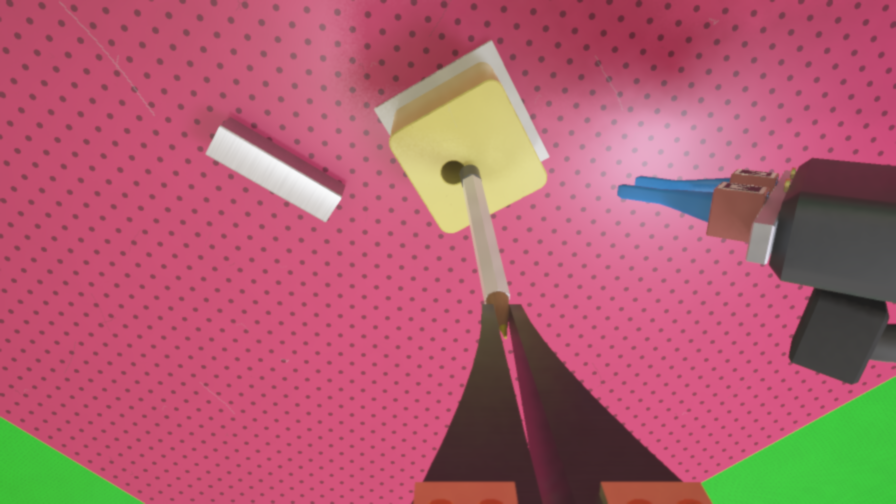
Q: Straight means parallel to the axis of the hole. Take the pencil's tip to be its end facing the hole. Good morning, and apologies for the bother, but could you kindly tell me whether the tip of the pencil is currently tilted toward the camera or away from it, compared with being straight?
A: Toward
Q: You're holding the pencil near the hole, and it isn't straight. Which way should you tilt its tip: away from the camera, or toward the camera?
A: away
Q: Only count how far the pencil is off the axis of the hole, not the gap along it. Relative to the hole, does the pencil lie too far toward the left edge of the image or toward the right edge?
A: It lies too far toward the right edge.
